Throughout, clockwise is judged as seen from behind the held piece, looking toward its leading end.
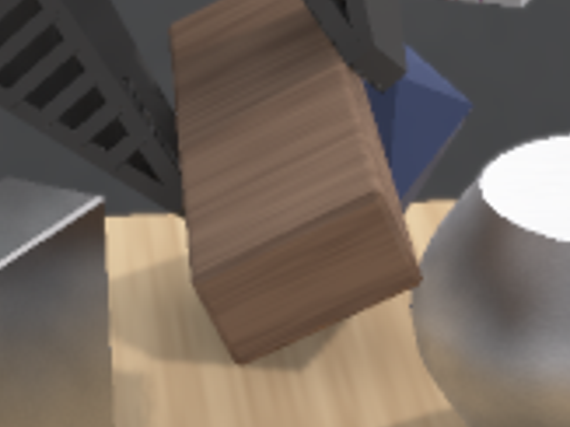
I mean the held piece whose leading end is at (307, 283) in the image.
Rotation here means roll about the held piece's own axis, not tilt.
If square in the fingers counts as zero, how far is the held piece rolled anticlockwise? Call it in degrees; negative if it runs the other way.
15
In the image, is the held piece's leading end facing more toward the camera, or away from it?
toward
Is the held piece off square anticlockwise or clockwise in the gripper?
anticlockwise
